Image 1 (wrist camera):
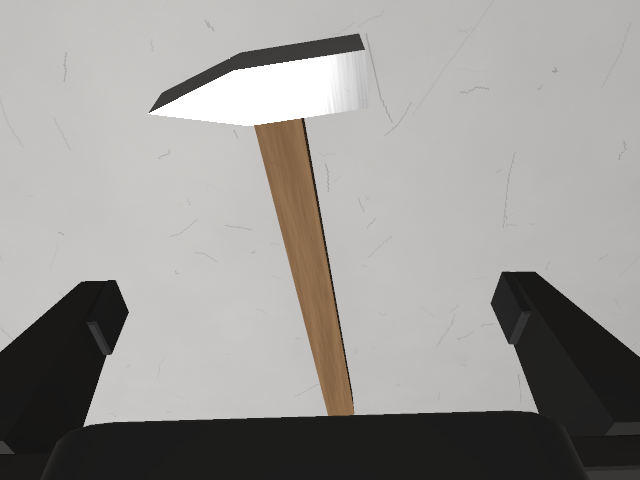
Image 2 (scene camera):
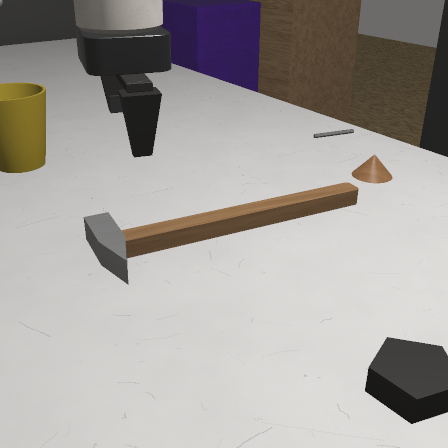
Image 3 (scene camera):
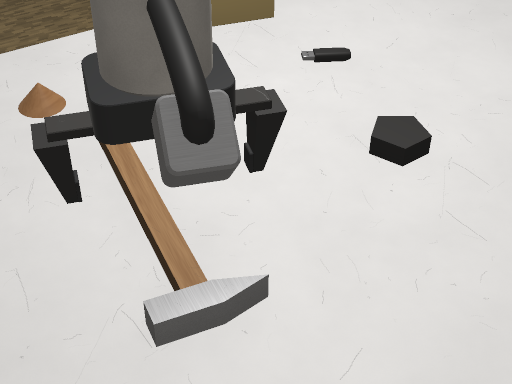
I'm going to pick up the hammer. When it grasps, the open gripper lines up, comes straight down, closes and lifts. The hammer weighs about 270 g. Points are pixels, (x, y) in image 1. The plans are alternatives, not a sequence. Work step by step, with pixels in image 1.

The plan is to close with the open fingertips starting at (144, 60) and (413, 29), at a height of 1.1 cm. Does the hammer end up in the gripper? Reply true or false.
Way in: clear.
The fingers overlap it by 1.0 cm from their tips.
They meet a corner or a slope.
That's too steep for friction to hold.
Answer: false

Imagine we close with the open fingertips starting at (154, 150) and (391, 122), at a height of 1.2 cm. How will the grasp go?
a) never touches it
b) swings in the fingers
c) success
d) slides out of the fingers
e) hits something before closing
Way in: clear.
The fingers overlap it by 0.4 cm from their tips.
Width at the pads: 1.9 cm
Once gripped, the pads press on it head-on.
Weight: about 270 g
Center of mass: (287, 130), 0.2 cm horizontally from the middle of where it's gripped
The pads can hold that.
Answer: c
